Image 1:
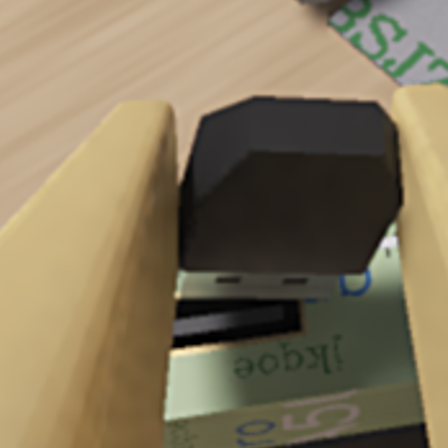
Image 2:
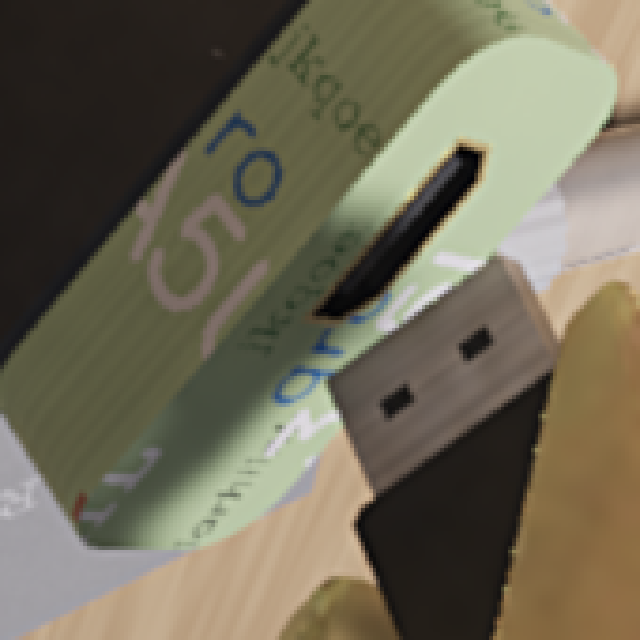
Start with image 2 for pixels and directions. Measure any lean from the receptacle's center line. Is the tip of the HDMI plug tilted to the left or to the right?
The tip is tilted to the right.

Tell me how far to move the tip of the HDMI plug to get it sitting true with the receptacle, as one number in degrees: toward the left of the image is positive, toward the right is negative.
12°

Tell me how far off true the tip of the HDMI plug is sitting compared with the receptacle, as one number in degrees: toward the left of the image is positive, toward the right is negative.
-12°

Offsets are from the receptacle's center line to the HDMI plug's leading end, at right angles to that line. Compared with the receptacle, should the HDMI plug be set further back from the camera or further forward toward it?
Further forward

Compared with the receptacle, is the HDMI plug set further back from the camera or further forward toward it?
Further back

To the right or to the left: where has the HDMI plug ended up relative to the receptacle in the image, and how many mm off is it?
To the left, 2.3 mm

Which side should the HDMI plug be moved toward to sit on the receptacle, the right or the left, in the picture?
right

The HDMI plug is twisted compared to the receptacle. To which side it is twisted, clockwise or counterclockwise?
Clockwise

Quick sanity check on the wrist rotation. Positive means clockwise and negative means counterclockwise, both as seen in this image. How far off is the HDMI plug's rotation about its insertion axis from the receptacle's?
5°

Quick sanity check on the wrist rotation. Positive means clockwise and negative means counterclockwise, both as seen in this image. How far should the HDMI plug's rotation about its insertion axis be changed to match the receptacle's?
-5°
